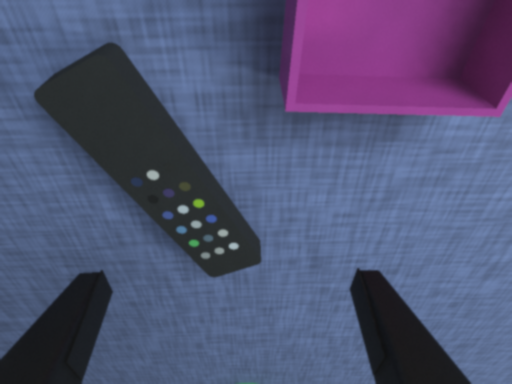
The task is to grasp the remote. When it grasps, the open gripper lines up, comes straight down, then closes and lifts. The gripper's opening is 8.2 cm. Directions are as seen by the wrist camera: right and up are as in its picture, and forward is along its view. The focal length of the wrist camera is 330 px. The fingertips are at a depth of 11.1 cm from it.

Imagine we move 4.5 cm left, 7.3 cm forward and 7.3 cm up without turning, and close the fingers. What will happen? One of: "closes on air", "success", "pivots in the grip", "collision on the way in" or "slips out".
collision on the way in
